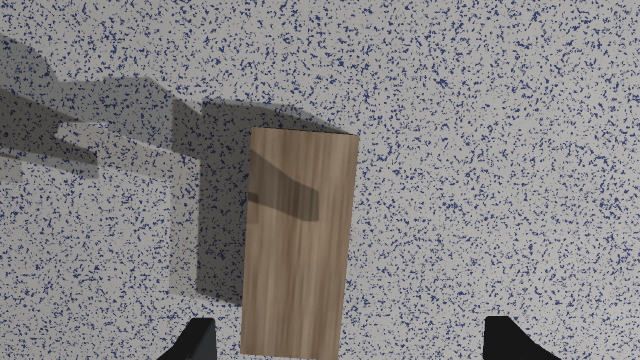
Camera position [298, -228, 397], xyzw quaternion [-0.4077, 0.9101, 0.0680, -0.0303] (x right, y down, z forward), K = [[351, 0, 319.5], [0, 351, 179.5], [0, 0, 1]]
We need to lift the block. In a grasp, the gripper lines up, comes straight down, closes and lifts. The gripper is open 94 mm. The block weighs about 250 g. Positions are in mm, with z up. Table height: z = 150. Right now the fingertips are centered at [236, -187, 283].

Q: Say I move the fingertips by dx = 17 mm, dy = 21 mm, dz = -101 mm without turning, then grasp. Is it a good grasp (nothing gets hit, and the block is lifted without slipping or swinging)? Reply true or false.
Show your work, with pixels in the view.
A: Open fingertips: [220, 245] and [367, 244]
Their height above the table: 31 mm
Way in: clear.
The fingers overlap it by 20 mm from their tips.
Width at the pads: 60 mm
Once gripped, the pads press on it about 5° from head-on.
Weight: about 250 g
Center of mass: [299, 236], 5 mm horizontally from the middle of where it's gripped
The pads can hold that.
Answer: true

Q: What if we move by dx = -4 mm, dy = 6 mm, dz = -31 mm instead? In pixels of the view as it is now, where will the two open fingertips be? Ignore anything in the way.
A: [233, 311] and [446, 310]

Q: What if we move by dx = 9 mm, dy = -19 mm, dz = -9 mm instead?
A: [242, 277] and [497, 276]

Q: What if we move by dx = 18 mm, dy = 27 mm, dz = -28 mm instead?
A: [160, 311] and [378, 309]

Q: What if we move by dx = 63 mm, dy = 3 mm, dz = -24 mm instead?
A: [119, 200] and [353, 199]

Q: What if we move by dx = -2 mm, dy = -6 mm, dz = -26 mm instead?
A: [248, 298] and [469, 297]

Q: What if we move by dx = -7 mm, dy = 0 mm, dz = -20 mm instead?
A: [242, 321] and [470, 319]
